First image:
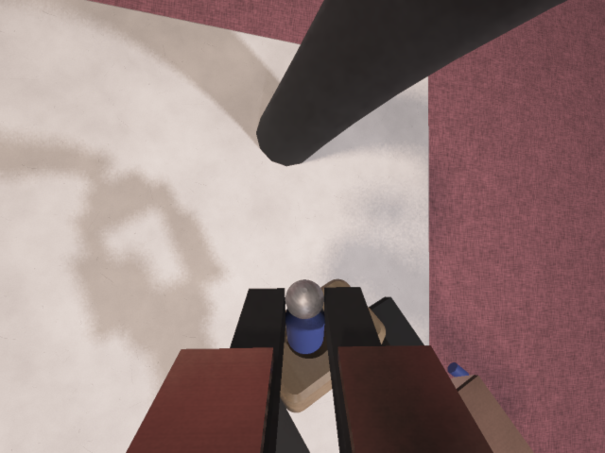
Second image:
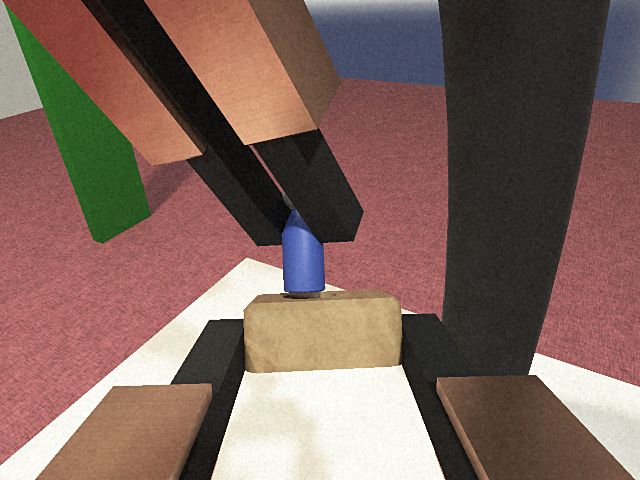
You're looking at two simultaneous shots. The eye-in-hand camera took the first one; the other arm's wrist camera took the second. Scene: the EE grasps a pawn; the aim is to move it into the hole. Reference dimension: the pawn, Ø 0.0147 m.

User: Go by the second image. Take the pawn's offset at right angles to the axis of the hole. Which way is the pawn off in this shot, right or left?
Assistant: It's off to the left.
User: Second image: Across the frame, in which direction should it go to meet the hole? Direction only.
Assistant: right
